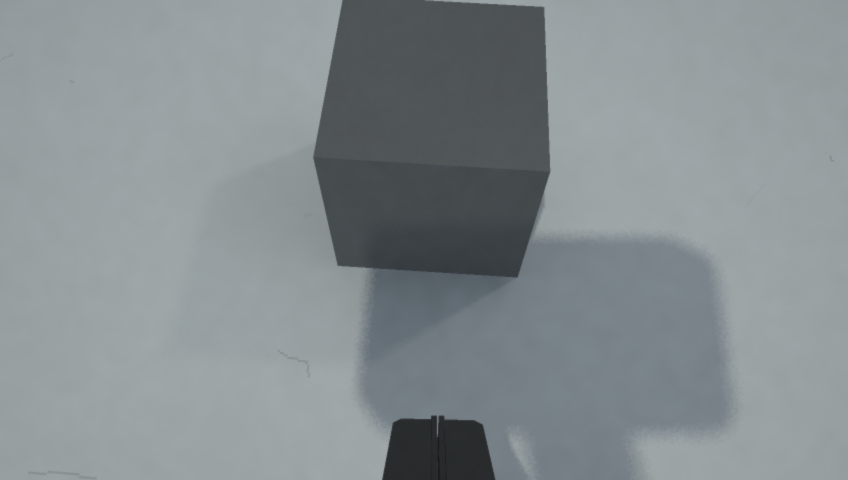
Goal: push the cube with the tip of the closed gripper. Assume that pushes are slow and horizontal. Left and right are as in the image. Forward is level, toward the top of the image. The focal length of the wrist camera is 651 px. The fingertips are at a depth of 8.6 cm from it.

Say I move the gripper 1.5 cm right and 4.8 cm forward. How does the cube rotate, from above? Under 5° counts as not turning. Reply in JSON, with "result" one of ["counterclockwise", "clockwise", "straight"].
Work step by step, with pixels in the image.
The push goes from [436, 436] to [523, 146].
In the image, it goes mostly up.
The center of mass is at [434, 143]. Projected to the push's height, it's at [436, 102].
The push's line passes right of the center of mass.
Pushing up, right of the center of mass, turns it counterclockwise.
Answer: {"result": "counterclockwise"}

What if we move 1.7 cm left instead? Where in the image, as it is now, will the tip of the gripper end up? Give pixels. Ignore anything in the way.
[307, 436]

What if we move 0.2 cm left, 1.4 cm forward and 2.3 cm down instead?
[418, 383]
